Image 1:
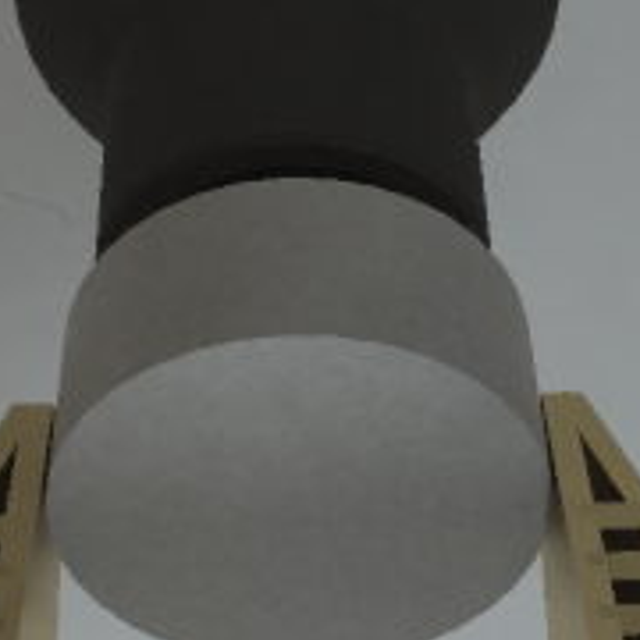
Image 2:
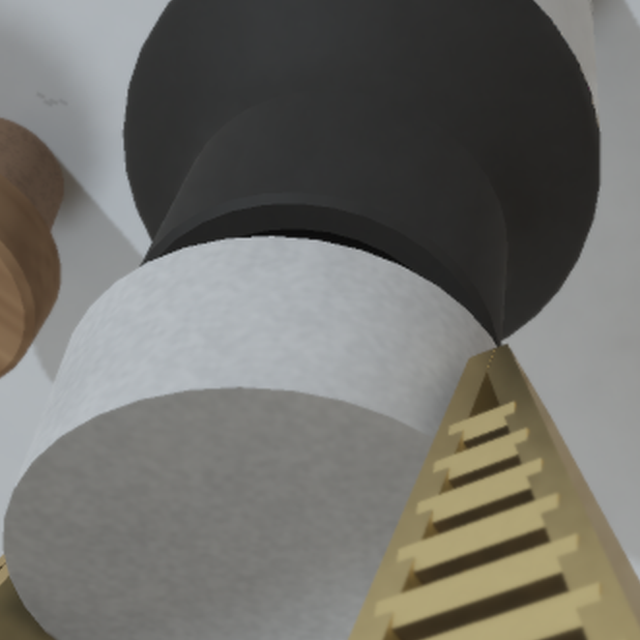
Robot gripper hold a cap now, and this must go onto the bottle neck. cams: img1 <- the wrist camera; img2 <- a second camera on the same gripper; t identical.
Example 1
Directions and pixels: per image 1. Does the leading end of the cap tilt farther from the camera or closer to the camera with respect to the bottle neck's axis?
Farther
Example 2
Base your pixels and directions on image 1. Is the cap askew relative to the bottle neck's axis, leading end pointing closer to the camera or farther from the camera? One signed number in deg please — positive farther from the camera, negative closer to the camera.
6
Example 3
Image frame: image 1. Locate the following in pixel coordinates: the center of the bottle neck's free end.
(294, 282)
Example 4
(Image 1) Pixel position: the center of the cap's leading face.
(297, 356)
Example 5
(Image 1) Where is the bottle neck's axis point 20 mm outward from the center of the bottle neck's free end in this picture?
(298, 505)
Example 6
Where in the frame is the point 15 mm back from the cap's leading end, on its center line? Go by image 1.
(299, 517)
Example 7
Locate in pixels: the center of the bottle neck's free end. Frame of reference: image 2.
(312, 364)
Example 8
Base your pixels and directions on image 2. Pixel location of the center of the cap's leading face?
(295, 419)
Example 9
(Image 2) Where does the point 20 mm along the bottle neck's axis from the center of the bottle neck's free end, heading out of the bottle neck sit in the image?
(264, 540)
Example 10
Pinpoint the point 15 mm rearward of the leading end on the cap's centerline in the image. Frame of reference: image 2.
(271, 576)
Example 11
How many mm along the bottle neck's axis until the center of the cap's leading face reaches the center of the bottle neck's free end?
7 mm
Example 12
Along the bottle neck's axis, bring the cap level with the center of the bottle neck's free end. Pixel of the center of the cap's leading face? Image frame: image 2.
(310, 364)
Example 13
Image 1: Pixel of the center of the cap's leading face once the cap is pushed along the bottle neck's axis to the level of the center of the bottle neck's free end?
(295, 282)
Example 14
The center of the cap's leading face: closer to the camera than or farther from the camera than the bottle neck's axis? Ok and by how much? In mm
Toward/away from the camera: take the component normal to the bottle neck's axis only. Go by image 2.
0 mm
